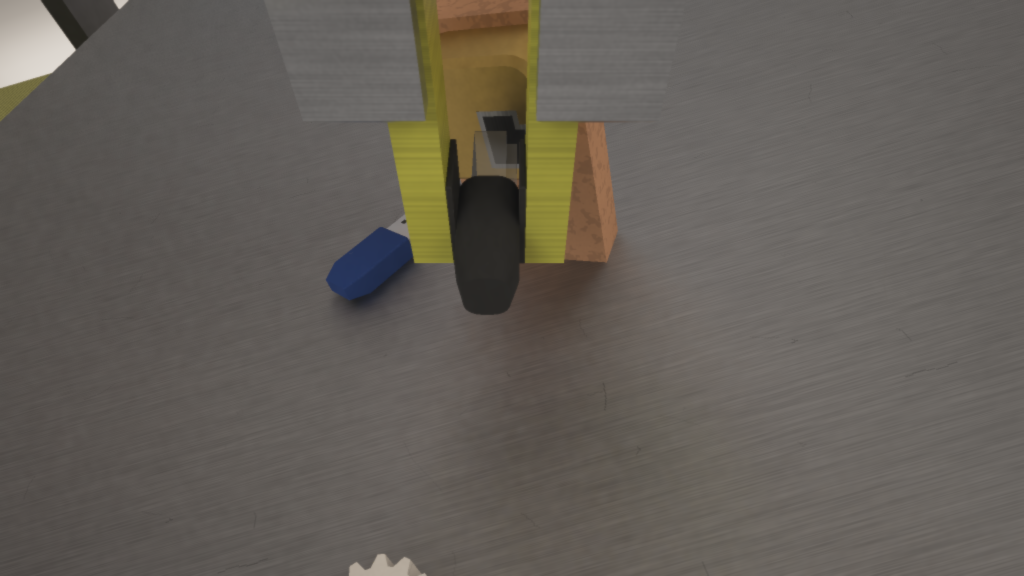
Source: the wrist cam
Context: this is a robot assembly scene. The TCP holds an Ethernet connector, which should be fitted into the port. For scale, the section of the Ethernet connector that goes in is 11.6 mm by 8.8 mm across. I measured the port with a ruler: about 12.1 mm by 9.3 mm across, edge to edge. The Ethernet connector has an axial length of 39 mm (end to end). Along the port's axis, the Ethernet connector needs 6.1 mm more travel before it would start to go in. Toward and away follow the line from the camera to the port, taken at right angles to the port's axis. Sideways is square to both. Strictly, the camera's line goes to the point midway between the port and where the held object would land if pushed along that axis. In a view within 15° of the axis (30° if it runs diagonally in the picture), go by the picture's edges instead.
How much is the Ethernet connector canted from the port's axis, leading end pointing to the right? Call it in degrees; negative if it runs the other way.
-19
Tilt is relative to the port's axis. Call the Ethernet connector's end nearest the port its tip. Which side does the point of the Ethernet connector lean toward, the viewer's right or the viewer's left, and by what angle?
The viewer's left, 19°
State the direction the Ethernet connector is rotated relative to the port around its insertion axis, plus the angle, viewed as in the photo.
clockwise, 14°
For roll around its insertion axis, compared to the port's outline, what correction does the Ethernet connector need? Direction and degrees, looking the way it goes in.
Counterclockwise 14°
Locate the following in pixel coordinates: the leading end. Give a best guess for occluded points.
(491, 152)
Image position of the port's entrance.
(503, 140)
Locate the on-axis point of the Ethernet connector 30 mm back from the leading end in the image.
(487, 257)
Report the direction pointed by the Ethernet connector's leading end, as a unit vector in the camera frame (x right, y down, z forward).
[0.00, -0.78, 0.62]
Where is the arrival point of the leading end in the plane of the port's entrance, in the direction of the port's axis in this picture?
(500, 137)
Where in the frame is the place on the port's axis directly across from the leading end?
(493, 155)
